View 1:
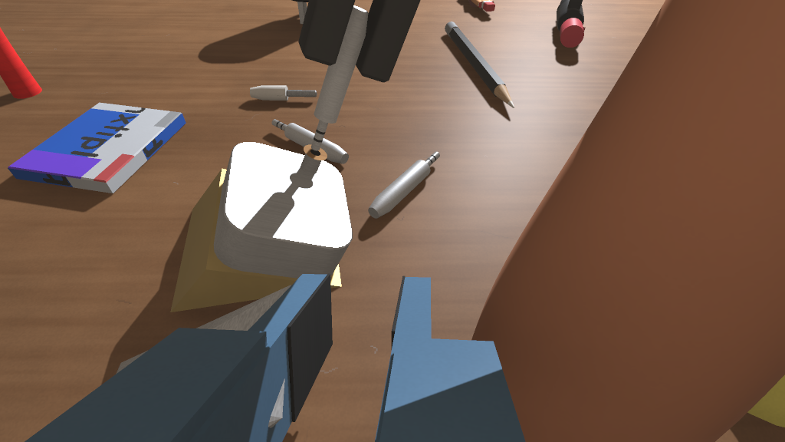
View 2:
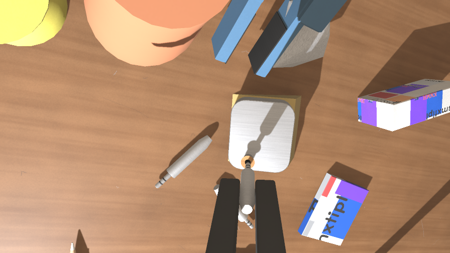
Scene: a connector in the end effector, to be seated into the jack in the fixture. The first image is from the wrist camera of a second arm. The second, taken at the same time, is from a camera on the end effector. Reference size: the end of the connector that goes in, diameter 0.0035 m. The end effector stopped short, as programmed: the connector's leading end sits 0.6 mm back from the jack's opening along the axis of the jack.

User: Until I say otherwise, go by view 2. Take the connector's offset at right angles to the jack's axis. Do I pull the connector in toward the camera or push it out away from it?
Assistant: Pull it in toward the camera, 1.2 mm.

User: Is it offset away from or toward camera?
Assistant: Away

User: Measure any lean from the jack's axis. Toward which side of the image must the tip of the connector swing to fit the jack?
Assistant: Right

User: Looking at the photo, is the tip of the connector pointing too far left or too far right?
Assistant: It's pointing too far left.

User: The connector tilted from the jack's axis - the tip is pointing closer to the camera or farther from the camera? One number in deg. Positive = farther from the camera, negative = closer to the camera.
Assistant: -5
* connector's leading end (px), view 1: (314, 149)
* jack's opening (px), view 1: (315, 152)
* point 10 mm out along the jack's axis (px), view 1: (324, 131)
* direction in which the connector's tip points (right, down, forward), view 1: [-0.38, 0.76, 0.52]
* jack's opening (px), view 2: (247, 162)
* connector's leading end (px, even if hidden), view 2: (248, 164)
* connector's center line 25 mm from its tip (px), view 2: (247, 182)
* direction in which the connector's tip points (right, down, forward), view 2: [0.08, -0.32, 0.94]
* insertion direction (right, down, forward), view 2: [0.12, -0.22, 0.97]
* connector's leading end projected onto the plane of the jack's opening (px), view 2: (248, 164)
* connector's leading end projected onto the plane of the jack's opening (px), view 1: (314, 150)
